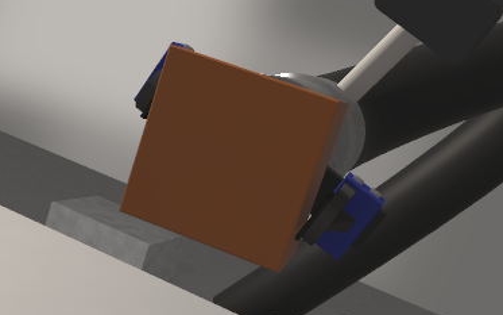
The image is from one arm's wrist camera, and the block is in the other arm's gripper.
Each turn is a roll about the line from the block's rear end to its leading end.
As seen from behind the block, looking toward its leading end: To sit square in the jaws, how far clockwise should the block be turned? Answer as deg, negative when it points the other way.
-18
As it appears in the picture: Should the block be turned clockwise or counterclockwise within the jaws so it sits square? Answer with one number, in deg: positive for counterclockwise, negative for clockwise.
-18
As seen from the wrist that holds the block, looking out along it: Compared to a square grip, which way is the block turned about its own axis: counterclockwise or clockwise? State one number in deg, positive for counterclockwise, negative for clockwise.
-18
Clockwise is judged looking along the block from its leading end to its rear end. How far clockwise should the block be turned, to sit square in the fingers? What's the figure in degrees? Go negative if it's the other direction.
18
